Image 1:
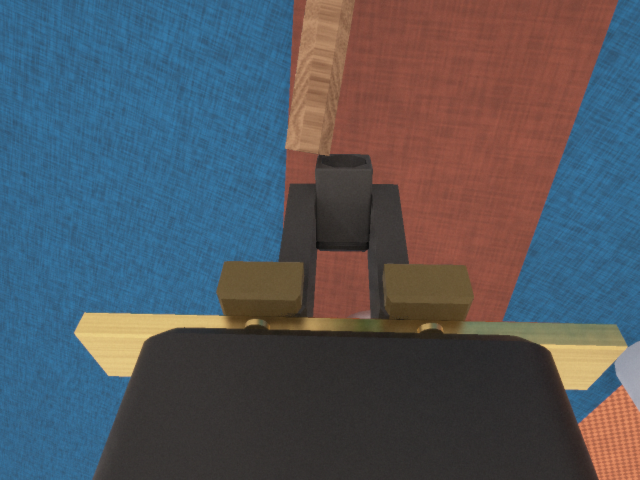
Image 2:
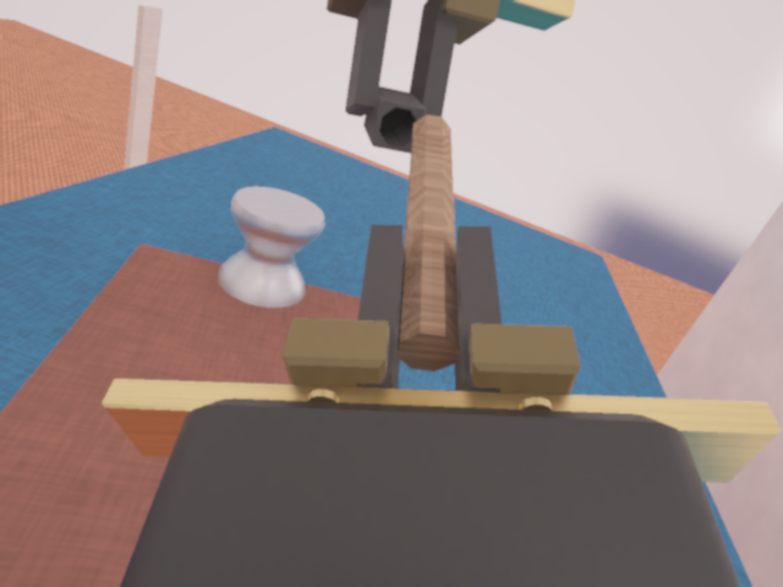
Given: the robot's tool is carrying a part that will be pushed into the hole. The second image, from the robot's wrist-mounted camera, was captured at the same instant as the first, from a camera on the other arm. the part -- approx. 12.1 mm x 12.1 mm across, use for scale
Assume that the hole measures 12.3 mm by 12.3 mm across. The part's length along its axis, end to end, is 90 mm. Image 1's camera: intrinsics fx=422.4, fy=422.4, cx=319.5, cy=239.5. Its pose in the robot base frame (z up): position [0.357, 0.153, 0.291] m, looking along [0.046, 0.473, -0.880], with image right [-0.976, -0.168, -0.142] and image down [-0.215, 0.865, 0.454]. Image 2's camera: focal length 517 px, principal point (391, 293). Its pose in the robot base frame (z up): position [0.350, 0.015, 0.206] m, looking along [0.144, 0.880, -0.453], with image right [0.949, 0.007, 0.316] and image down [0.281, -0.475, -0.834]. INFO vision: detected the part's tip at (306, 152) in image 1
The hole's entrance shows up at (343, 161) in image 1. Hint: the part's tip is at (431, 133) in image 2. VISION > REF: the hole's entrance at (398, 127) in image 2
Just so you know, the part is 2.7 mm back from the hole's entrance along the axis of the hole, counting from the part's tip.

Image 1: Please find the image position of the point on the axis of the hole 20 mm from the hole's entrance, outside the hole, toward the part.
(345, 85)

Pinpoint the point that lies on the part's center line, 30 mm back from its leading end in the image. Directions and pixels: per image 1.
(324, 37)

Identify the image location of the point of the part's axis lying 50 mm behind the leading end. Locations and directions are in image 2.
(429, 229)

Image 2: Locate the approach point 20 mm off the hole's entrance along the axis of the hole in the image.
(410, 145)

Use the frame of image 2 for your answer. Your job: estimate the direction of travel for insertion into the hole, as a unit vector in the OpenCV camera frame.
[-0.16, -0.53, 0.83]

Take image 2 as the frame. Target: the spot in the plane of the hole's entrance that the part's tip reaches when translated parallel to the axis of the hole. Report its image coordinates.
(429, 130)

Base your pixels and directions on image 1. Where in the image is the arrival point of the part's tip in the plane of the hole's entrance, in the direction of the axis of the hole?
(307, 161)

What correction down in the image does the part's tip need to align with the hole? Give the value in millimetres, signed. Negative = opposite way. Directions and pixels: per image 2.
-1.4

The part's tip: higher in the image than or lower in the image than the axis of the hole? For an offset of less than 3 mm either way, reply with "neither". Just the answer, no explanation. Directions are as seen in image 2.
neither

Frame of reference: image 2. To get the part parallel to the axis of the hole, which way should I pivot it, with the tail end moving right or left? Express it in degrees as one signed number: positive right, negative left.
12

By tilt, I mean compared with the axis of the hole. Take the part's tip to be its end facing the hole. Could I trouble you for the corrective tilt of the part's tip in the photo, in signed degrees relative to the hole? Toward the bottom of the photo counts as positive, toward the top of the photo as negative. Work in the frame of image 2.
+13°

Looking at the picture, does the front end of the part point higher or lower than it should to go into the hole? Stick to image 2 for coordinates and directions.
higher

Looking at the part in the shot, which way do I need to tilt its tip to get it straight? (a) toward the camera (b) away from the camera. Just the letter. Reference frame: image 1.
b

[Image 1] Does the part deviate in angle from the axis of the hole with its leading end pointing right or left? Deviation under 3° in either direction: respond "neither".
Left

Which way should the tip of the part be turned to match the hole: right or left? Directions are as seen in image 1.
Right
